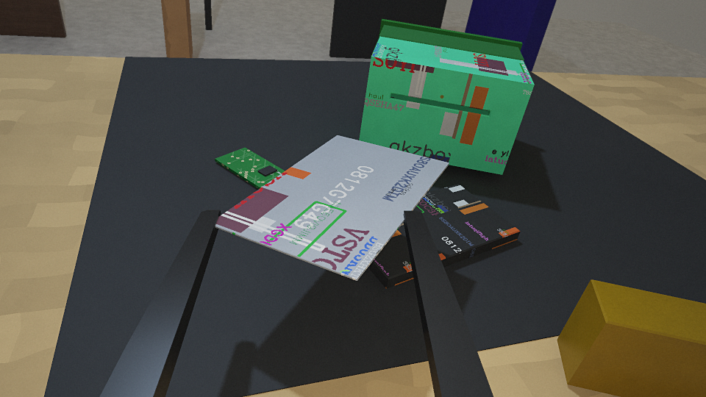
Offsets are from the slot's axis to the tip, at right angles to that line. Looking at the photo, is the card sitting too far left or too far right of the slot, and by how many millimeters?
Too far left, 21.8 mm
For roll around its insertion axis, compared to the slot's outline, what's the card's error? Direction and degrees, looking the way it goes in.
Counterclockwise 5.6°
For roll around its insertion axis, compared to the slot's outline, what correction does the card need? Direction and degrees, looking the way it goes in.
Clockwise 5.6°
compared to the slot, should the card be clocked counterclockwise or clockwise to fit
clockwise
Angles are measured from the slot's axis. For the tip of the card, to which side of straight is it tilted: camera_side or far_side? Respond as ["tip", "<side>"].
["tip", "far_side"]
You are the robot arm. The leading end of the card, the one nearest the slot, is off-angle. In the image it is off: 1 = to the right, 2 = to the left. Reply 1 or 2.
1
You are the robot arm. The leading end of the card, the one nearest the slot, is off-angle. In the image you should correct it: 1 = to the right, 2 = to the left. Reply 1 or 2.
2
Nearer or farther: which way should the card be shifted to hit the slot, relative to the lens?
Farther
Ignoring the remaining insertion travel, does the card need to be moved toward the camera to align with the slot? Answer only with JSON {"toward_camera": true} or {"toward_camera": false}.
{"toward_camera": false}
